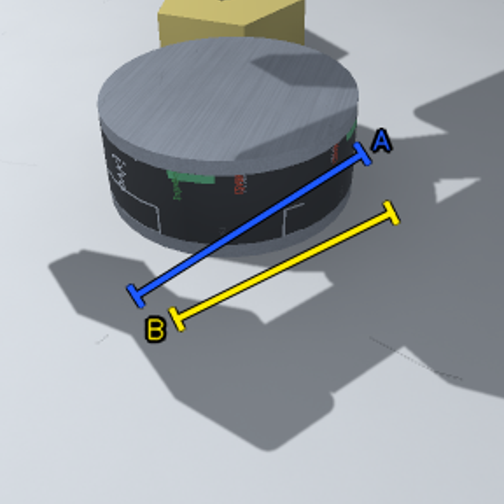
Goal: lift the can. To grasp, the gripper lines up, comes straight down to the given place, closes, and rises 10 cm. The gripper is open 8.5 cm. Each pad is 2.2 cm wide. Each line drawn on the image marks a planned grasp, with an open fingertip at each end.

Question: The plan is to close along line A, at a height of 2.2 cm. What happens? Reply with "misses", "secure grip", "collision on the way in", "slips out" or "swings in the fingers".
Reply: collision on the way in
